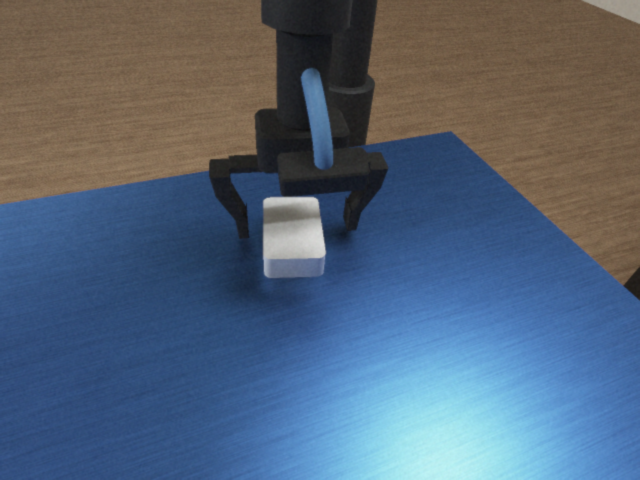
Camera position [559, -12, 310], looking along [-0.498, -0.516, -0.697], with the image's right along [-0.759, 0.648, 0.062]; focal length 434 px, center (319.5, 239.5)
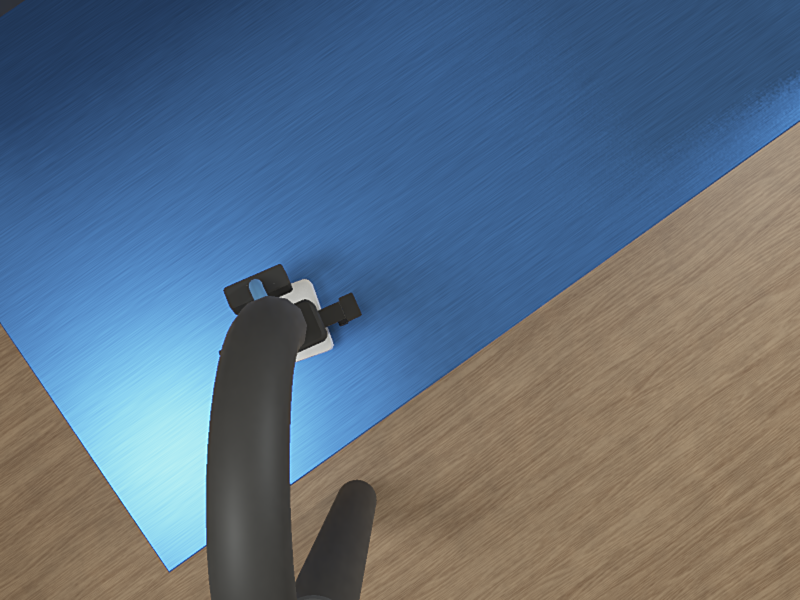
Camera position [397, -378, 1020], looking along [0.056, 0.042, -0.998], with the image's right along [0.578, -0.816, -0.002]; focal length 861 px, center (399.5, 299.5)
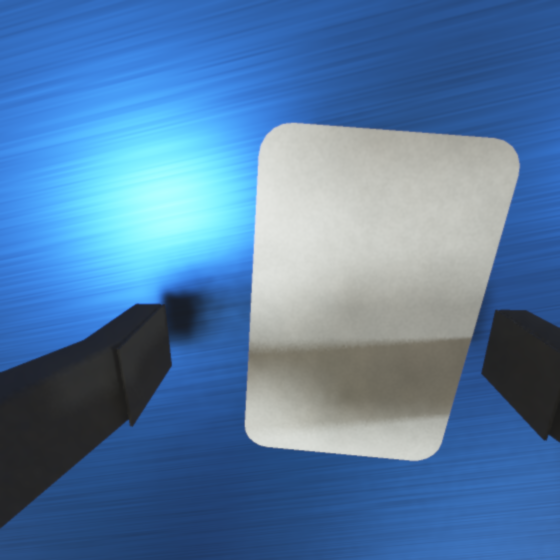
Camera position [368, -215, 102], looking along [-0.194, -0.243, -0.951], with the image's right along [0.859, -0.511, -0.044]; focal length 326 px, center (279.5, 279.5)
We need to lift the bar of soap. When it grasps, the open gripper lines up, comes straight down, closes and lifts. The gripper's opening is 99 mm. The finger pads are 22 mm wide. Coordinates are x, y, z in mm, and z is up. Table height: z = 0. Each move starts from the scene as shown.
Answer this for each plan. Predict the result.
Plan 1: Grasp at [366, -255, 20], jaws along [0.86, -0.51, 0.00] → It's held firmly, and lifts cleanly.
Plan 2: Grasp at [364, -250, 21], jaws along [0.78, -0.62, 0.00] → It's held firmly, and lifts cleanly.
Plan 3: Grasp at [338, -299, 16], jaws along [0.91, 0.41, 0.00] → A finger hits the bar of soap on the way in.
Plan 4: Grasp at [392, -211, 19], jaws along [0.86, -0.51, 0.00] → It slips out as the fingers close.
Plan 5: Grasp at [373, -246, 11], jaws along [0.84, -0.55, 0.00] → It's held firmly, and lifts cleanly.
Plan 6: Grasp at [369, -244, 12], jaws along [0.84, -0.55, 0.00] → It's held firmly, and lifts cleanly.
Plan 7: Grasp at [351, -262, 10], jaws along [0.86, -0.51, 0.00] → It's held firmly, and lifts cleanly.
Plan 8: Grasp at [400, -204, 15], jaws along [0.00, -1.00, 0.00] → A finger hits the bar of soap on the way in.
